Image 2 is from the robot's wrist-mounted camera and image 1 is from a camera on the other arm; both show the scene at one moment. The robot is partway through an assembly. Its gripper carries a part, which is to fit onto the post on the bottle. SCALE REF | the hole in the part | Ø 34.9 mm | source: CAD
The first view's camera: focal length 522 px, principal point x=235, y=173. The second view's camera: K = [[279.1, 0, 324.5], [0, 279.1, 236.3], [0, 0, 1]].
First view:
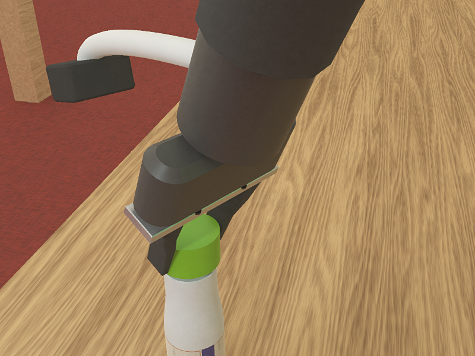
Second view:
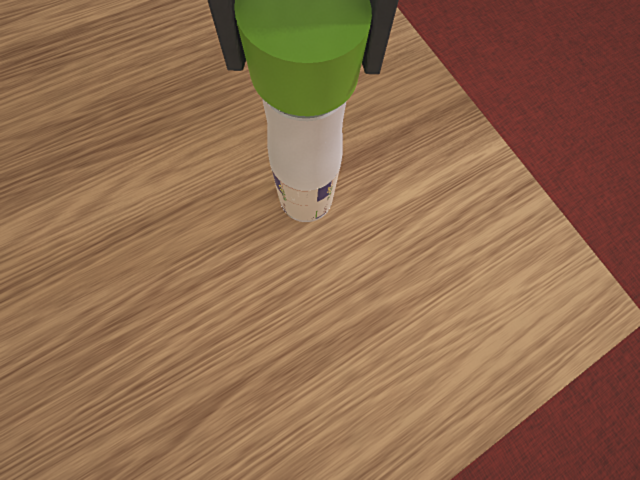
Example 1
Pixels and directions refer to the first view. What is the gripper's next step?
It's lined up and straight, so push it straight on.
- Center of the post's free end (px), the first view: x=189, y=264
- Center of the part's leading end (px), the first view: x=189, y=258
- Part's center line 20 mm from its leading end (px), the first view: x=187, y=232
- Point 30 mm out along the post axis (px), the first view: x=187, y=225
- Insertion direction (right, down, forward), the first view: [0.01, 0.86, 0.50]
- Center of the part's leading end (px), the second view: x=304, y=70
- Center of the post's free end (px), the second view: x=304, y=81
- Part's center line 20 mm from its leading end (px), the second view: x=304, y=13
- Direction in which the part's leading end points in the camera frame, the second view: [-0.06, 0.25, 0.97]
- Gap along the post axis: 4.9 mm
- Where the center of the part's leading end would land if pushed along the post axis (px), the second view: x=305, y=80
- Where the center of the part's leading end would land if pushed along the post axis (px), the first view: x=189, y=264
